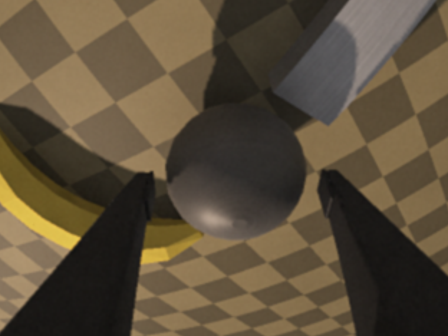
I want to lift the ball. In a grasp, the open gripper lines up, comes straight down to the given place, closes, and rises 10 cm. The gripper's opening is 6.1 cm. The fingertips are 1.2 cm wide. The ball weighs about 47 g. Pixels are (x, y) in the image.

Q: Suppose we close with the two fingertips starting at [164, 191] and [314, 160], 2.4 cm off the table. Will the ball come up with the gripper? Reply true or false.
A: true
